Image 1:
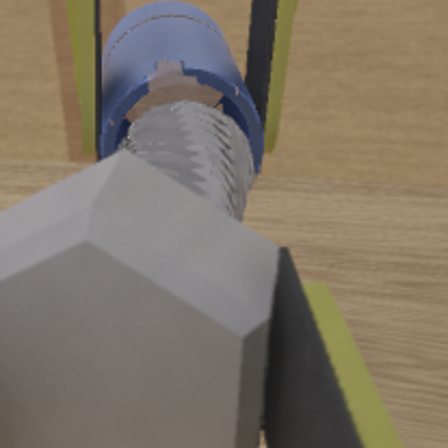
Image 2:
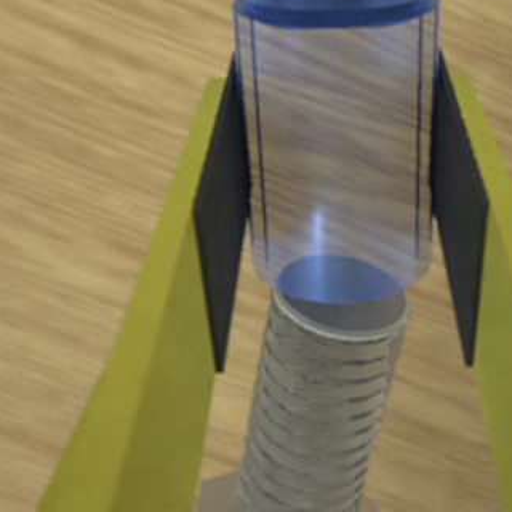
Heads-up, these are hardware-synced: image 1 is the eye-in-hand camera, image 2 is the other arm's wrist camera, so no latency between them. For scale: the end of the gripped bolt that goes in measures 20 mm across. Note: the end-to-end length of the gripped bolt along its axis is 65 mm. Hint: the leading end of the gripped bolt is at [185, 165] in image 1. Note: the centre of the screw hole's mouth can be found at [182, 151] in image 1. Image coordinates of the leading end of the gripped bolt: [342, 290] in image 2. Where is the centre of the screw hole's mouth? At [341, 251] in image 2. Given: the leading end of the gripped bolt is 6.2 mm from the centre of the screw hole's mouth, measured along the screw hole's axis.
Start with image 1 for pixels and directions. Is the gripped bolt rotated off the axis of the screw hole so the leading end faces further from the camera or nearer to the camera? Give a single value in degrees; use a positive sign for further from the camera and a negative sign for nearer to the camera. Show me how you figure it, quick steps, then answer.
Leading end at [185, 165]
50 mm back along its center line: [119, 323]
If it were straight, that would be at [219, 332]
The difference has a component of 23.4 px nearer to the camera
At about 8.45 px/mm, that's 23.4 / 8.45 = 2.8 mm
Its back end leans asin(2.8 / 50) = 3° that way, so its leading end points further from the camera
Answer: +3
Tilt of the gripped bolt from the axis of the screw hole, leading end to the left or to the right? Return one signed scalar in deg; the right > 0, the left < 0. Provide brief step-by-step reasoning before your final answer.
Leading end at [185, 165]
50 mm back along its center line: [119, 323]
If it were straight, that would be at [219, 332]
The difference has a component of 95.5 px to the left
At about 9.66 px/mm, that's 95.5 / 9.66 = 9.9 mm
Its back end leans asin(9.9 / 50) = 11° that way, so its leading end points to the right
Answer: +11
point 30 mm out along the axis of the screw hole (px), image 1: [198, 230]
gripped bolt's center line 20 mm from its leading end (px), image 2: [318, 402]
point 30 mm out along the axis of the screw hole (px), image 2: [345, 423]
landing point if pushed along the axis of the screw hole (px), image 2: [342, 251]
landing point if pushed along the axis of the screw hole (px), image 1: [182, 151]
